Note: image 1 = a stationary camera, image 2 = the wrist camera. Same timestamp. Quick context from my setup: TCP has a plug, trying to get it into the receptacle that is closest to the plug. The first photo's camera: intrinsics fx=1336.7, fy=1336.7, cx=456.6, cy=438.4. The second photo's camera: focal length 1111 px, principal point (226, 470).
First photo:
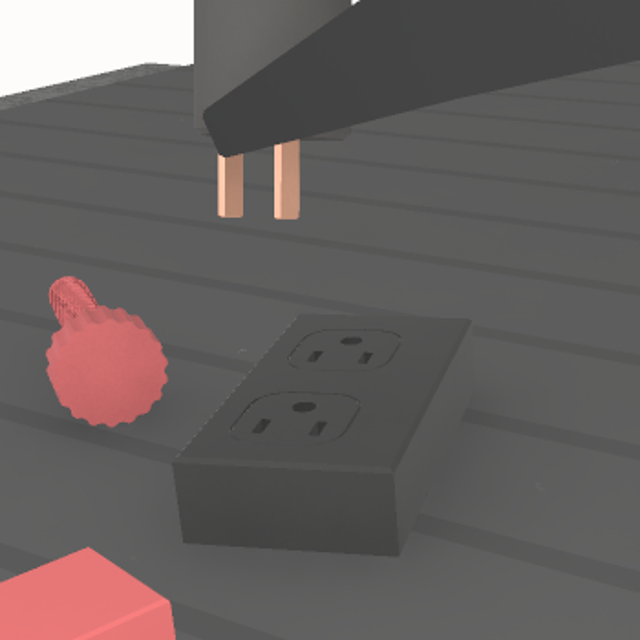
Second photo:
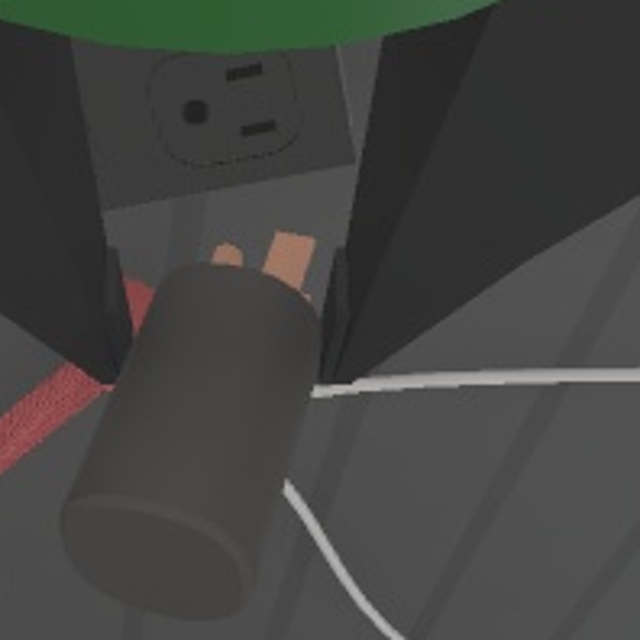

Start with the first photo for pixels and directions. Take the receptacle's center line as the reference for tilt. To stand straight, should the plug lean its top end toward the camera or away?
toward

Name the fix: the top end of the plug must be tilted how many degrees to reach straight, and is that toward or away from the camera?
14 degrees toward the camera

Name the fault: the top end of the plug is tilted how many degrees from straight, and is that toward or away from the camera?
14 degrees away from the camera

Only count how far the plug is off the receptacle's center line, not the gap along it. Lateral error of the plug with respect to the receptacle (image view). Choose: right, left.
Left

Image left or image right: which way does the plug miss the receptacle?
Image left

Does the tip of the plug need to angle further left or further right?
Further right

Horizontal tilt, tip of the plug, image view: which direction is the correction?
Right

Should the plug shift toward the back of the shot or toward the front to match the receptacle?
Toward the back
